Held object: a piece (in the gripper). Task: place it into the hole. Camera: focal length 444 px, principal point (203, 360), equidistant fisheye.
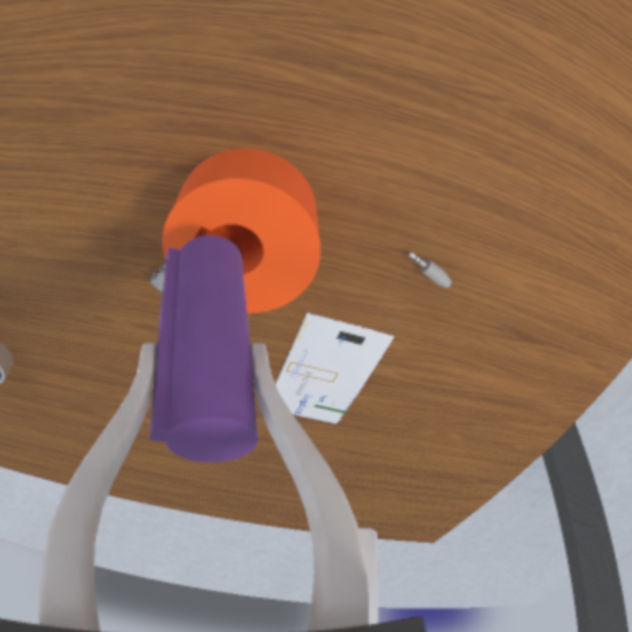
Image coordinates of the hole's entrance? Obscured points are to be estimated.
(233, 250)

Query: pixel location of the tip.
(209, 262)

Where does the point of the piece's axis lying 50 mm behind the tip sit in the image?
(210, 345)

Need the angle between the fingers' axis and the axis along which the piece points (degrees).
13°

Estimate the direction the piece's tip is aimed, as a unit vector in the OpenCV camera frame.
[0.00, -0.77, 0.63]

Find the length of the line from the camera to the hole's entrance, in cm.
21.8 cm

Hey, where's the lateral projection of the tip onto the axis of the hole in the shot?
(229, 271)

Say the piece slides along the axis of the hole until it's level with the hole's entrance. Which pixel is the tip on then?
(214, 242)

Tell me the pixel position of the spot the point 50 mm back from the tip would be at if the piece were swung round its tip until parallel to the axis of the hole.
(189, 337)

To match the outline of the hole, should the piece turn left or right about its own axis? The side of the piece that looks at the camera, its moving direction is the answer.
right

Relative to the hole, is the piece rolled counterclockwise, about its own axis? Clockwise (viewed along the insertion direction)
yes

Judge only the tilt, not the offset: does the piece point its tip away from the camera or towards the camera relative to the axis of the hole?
towards

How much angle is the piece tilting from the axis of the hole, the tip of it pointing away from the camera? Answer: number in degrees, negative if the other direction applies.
-3

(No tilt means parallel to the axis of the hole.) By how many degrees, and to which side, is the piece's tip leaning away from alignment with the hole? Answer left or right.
10 degrees, left

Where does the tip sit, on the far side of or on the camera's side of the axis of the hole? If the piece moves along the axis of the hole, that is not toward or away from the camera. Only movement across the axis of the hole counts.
camera's side

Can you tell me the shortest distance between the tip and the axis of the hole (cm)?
0.99 cm
